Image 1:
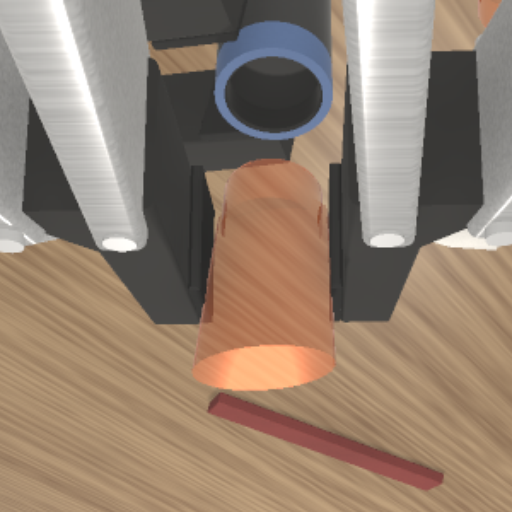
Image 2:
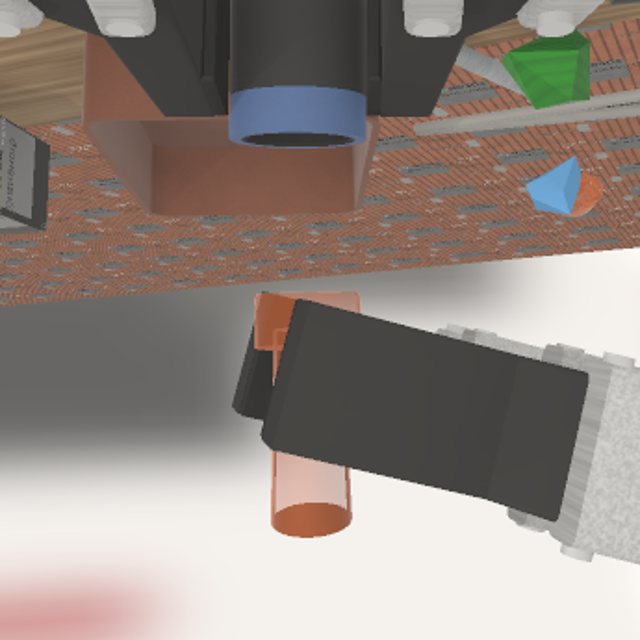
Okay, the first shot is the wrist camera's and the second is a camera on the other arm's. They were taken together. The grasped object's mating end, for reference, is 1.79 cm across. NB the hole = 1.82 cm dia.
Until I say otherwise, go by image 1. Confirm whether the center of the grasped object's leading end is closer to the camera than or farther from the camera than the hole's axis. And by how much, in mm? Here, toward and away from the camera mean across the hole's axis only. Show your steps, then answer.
Image 1: tip at [273, 192], hole at [273, 96]
Image 2: tip at [307, 292], hole at [298, 140]
Let g be the gap along the axis, d the offset away from image 1's camera, and s the offset to the right in image 1
s ≈ 0.4 mm
In image 1 it looks 16.3 mm out along the axis: 0.68 g + 0.73 d = 16.3
In image 2 it looks 25.6 mm out along the axis: 0.99 g - 0.03 d + 0.12 s = 25.6
Solving: g = 25.8 mm, d = -1.7 mm
Final answer: 1.7 mm closer

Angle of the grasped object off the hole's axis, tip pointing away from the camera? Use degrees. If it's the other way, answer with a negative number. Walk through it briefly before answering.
Tip at [273, 192]
30 mm back along its center line: [265, 330]
If it were straight, that would be at [270, 332]
The difference has a component of 1.3 px closer to the camera
At about 3.24 px/mm, that's 1.3 / 3.24 = 0.4 mm
Its tail end leans asin(0.4 / 30) = 1° that way, so its tip points farther from the camera
Final answer: 1

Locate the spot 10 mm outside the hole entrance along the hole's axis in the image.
[272, 134]

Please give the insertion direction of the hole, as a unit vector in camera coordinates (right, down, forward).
[0.00, -0.89, 0.45]

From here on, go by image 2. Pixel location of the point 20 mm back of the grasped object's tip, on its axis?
[309, 412]

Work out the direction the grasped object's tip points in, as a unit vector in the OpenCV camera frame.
[-0.02, -1.00, 0.08]

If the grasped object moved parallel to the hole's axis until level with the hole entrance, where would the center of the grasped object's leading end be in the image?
[307, 140]

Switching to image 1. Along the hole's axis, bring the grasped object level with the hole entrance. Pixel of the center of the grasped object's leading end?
[275, 89]
